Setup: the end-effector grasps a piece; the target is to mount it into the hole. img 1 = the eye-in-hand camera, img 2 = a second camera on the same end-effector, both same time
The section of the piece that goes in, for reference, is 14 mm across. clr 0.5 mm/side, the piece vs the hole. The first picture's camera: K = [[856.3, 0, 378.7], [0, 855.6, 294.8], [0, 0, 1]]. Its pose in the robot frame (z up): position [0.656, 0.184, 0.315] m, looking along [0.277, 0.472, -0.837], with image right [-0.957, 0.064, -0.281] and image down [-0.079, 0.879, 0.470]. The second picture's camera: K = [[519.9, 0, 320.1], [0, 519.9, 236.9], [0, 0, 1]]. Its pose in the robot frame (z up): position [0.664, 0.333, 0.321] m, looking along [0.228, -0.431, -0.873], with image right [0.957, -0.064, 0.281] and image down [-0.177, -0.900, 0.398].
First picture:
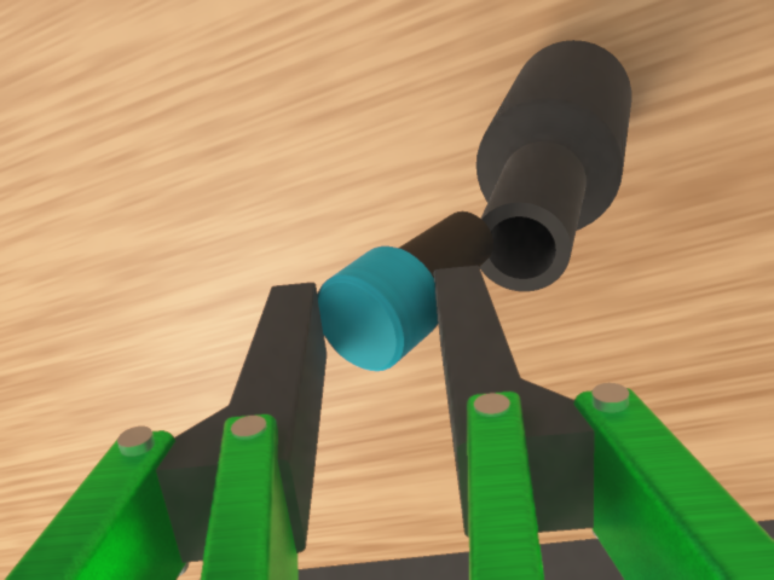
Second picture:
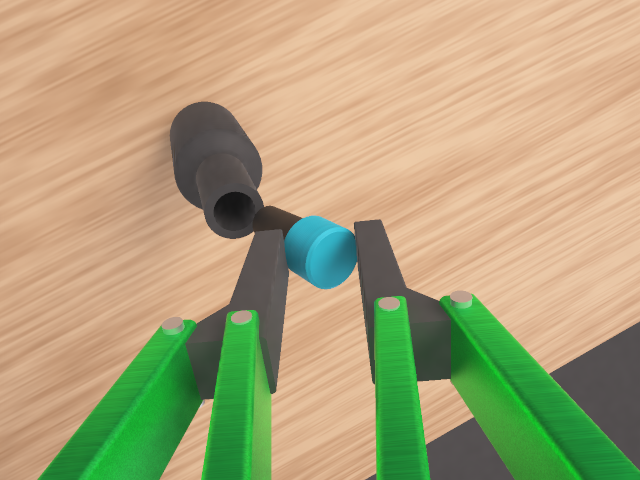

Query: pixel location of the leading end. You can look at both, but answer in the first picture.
(467, 238)
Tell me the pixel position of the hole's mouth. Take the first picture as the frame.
(520, 248)
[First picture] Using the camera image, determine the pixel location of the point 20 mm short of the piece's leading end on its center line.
(416, 278)
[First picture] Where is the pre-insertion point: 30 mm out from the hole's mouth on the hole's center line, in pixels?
(497, 316)
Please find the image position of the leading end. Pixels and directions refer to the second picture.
(267, 222)
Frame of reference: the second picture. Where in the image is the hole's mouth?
(234, 211)
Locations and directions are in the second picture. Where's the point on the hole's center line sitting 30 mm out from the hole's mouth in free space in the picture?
(248, 246)
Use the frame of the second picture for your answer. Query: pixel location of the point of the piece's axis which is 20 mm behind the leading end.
(298, 239)
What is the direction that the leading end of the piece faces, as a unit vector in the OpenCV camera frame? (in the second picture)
[-0.57, -0.30, 0.76]
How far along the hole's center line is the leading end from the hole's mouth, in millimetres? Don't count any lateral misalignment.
5.2 mm
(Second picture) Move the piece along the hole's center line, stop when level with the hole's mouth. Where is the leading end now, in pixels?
(265, 217)
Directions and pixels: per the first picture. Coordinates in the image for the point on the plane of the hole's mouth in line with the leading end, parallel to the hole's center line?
(472, 228)
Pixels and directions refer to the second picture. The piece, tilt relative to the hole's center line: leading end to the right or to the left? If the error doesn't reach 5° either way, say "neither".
Left
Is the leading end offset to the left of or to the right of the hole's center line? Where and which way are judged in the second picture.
Right
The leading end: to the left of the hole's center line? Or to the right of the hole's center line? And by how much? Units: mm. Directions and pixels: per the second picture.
9.0 mm right
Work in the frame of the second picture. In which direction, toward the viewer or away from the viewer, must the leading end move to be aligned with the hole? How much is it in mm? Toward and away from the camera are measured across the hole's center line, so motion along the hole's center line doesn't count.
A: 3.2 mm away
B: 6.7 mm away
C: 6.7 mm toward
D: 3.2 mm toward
C
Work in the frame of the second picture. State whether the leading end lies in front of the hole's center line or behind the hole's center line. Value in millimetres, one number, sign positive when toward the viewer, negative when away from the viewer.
-6.7
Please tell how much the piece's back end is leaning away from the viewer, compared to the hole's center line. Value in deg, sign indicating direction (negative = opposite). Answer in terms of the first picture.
+8.0
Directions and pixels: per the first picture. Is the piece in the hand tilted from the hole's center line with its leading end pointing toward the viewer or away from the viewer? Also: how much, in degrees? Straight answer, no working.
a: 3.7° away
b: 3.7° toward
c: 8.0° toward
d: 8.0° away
c
